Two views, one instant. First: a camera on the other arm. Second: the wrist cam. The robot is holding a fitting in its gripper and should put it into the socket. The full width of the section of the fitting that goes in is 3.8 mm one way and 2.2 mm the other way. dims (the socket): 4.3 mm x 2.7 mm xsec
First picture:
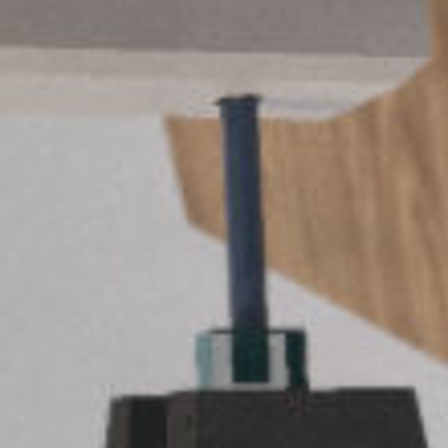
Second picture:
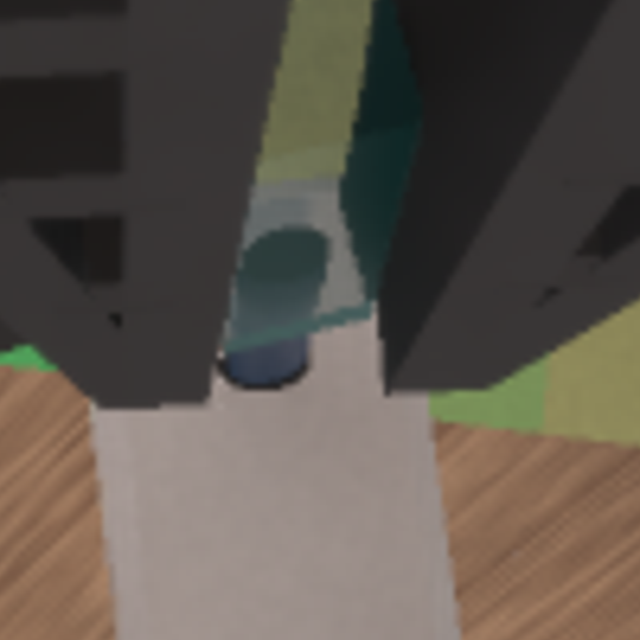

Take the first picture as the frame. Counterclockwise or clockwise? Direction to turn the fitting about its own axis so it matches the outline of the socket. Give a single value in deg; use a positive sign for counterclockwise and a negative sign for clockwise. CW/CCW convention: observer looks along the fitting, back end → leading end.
-8
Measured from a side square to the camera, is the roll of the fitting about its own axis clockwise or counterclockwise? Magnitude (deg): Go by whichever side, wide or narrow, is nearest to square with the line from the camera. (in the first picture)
Can't tell exactly from this view: probably between 21° clockwise and 9° counterclockwise. I'd look again from closer, or from another side.
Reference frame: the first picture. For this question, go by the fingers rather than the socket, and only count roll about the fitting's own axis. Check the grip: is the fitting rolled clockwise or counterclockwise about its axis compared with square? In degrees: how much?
11° counterclockwise
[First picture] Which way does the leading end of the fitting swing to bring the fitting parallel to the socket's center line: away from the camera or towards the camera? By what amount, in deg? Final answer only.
0°
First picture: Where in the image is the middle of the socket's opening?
(238, 100)
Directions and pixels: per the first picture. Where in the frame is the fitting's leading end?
(239, 103)
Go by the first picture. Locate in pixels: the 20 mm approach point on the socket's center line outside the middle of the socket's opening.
(254, 443)
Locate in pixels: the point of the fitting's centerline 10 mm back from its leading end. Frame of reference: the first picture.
(246, 271)
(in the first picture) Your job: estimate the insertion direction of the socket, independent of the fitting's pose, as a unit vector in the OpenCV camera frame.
[-0.01, -0.97, 0.24]
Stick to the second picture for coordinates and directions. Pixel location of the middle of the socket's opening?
(264, 362)
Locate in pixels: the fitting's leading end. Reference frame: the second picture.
(267, 360)
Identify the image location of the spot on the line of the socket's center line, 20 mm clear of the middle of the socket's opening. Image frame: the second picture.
(286, 231)
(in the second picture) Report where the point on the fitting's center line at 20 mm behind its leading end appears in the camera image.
(289, 228)
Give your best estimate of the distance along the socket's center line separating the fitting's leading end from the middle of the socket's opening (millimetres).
0
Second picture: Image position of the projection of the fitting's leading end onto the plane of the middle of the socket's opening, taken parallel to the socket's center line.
(267, 361)
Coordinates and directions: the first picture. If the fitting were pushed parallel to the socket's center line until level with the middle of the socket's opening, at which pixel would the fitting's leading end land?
(239, 101)
